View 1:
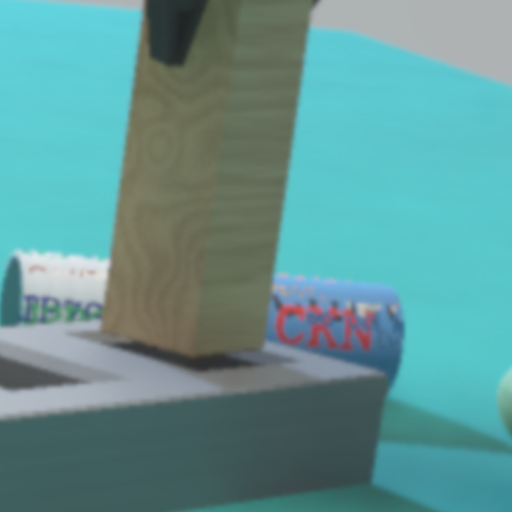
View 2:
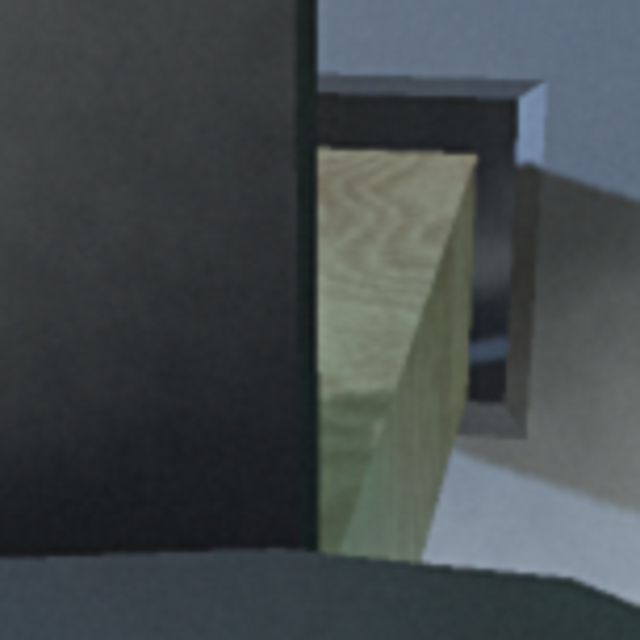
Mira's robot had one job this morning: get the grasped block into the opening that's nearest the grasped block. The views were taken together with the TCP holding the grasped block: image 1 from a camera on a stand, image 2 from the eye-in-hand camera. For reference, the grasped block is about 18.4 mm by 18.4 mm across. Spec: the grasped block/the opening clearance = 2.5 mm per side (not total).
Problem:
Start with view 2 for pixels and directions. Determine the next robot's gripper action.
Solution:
It's lined up and straight, so guide it straight in.
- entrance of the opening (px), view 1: (182, 347)
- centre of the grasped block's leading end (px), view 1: (181, 341)
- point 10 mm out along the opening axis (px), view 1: (190, 286)
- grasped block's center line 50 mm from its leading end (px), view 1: (223, 31)
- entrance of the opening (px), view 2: (347, 260)
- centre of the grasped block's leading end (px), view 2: (345, 271)
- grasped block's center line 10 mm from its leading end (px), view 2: (321, 326)
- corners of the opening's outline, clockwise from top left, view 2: (185, 96), (517, 107), (501, 415), (197, 395)
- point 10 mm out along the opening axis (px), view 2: (323, 313)
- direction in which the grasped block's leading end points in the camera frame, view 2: [0.24, -0.53, 0.81]
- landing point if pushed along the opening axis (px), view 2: (347, 266)
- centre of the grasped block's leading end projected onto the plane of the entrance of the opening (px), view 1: (180, 347)
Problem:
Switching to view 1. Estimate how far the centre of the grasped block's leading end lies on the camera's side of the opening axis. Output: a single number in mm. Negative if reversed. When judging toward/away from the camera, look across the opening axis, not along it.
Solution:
0.4
